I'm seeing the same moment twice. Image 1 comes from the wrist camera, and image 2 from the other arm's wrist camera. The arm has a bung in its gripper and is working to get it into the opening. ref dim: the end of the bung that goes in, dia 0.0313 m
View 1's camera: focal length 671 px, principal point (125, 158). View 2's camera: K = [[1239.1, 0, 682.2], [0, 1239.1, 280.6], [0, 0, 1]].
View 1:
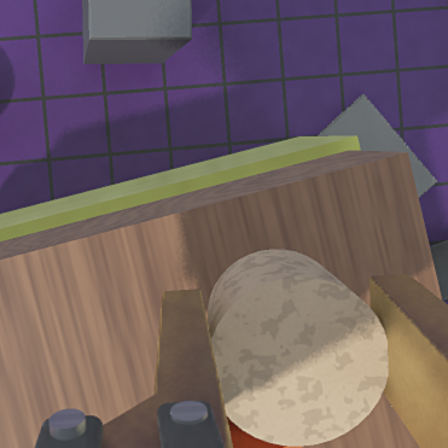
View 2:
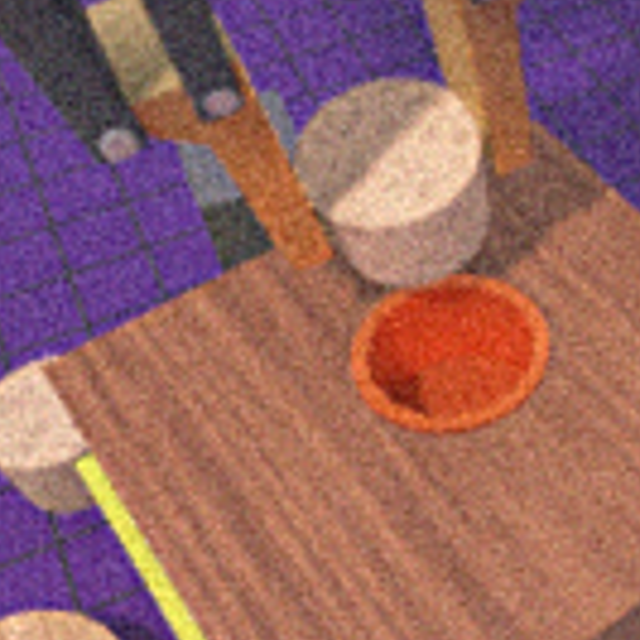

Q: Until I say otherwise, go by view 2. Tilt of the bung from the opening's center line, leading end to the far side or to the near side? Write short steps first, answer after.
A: Leading end at (413, 221)
20 mm back along its center line: (391, 160)
If it were straight, that would be at (399, 145)
The difference has a component of 12.1 px to the near side
At about 3.72 px/mm, that's 12.1 / 3.72 = 3.3 mm
Its back end leans asin(3.3 / 20) = 9° that way, so its leading end points to the far side
Answer: far side
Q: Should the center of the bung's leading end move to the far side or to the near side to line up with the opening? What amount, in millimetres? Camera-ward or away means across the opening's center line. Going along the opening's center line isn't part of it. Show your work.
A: View 2: leading end at (413, 221), opening at (451, 347)
View 1: leading end at (274, 313), opening at (251, 391)
Let g be the gap along the axis, d the offset away from view 2's camera, and s the offset to the right in view 2
s ≈ -2.6 mm
In view 2 it looks 25.5 mm out along the axis: 0.63 g + 0.78 d + 0.01 s = 25.5
In view 1 it looks -9.6 mm out along the axis: 0.43 g - 0.62 d + 0.66 s = -9.6
Solving: g = 13.3 mm, d = 22.0 mm
Answer: near side, 22.0 mm
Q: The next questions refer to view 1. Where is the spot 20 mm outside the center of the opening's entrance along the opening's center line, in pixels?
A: (277, 427)
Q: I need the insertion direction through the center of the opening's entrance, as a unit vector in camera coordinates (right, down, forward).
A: [-0.09, -0.03, 1.00]
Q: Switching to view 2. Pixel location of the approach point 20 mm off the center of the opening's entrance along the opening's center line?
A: (438, 279)
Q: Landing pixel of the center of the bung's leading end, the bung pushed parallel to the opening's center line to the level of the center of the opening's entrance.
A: (422, 267)
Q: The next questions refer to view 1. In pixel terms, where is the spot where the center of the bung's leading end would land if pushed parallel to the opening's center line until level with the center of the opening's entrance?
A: (257, 299)
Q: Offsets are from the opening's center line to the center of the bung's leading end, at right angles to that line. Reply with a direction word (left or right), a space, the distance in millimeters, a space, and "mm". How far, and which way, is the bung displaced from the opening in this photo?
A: right 1.4 mm
